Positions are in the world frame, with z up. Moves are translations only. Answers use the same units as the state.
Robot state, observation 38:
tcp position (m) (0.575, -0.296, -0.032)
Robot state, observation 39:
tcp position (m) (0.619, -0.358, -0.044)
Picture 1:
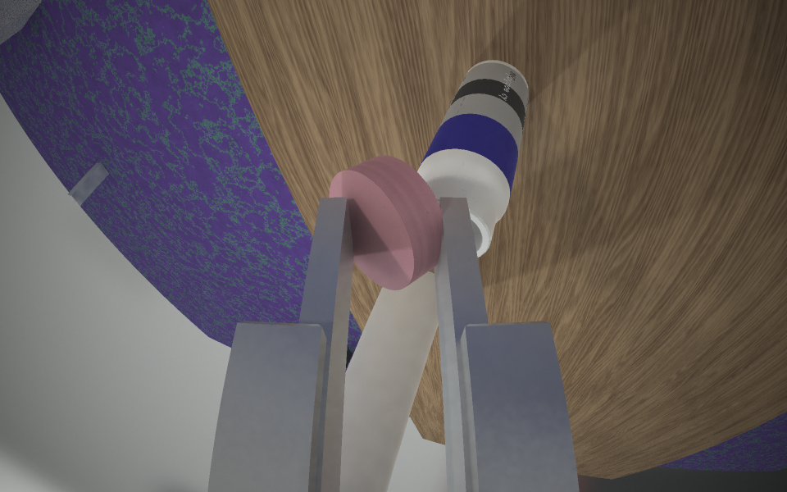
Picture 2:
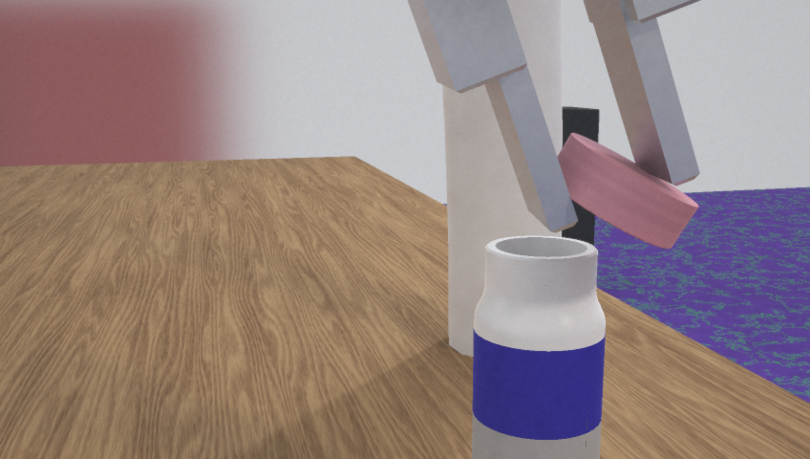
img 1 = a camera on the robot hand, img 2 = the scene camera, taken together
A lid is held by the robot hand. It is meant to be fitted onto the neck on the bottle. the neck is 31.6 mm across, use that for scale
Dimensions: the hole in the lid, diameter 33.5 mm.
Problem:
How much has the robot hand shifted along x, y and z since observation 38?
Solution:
(0.044, -0.062, -0.012)
